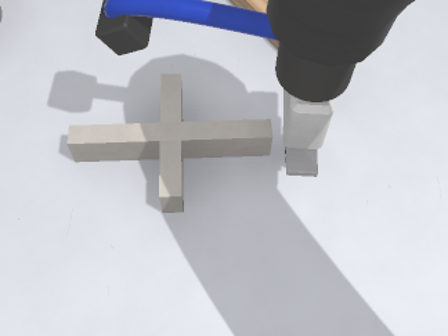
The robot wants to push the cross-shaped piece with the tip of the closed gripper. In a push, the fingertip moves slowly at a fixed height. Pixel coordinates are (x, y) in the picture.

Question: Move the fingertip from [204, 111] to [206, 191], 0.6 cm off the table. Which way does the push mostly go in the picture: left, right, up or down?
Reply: down

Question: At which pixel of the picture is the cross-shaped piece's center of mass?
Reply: [171, 140]

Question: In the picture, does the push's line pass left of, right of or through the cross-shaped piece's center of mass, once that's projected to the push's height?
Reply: Right of it

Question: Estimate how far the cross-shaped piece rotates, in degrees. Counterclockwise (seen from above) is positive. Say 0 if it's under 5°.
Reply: -43
